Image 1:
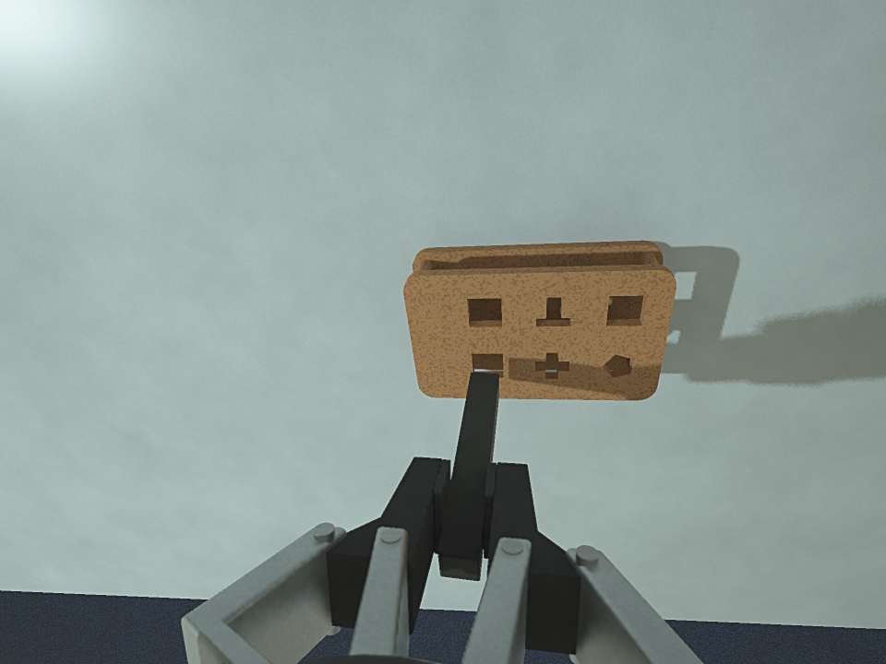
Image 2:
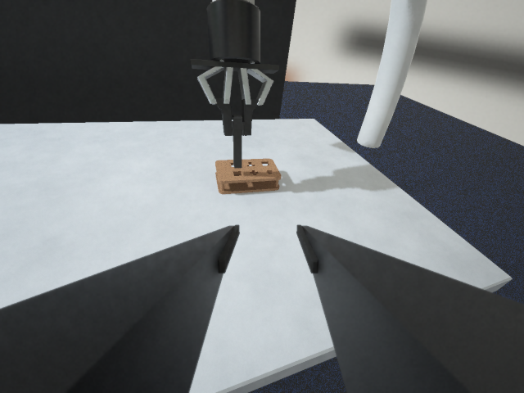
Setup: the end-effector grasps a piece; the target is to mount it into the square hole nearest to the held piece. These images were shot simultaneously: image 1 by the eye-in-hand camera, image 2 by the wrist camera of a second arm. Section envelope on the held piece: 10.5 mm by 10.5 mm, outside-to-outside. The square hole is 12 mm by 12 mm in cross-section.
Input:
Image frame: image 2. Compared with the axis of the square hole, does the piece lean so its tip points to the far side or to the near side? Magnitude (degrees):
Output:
0 degrees

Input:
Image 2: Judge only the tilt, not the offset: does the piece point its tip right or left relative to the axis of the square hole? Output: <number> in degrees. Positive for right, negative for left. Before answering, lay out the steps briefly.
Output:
Tip at [237, 166]
50 mm back along its center line: [237, 133]
If it were straight, that would be at [238, 133]
The difference has a component of 1.4 px left
At about 0.78 px/mm, that's 1.4 / 0.78 = 1.8 mm
Its rear end leans asin(1.8 / 50) = 2° that way, so its tip points right
So: 2

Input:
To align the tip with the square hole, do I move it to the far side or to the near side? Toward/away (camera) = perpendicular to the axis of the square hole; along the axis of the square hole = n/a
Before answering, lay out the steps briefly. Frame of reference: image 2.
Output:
Image 2: tip at [237, 166], square hole at [237, 173]
Image 1: tip at [485, 383], square hole at [487, 365]
Let g be the gap along the axis, d the offset away from image 2's camera, and s the offset to the right in image 2
s ≈ -0.5 mm
In image 2 it looks 10.1 mm out along the axis: 0.84 g + 0.55 d = 10.1
In image 1 it looks 6.4 mm out along the axis: 0.62 g - 0.78 d + 0.06 s = 6.4
Solving: g = 11.5 mm, d = 0.9 mm
So: near side

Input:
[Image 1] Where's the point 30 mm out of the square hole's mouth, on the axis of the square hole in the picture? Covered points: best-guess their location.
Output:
[483, 420]

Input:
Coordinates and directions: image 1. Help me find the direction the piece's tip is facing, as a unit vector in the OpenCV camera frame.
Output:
[0.16, -0.57, 0.81]

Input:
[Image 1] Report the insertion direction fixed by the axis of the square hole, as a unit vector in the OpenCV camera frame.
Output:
[0.13, -0.57, 0.81]

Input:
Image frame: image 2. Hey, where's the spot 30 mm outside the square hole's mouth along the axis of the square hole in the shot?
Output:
[238, 155]

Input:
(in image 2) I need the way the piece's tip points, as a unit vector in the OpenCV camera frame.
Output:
[-0.08, 0.77, 0.63]

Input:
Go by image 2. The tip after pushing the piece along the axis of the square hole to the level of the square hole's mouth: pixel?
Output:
[237, 173]

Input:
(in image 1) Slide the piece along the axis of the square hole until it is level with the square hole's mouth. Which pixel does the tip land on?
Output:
[487, 363]

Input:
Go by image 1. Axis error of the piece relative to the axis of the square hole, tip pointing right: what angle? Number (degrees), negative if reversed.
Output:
2

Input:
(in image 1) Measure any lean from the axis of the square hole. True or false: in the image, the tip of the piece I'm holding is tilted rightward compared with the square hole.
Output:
True
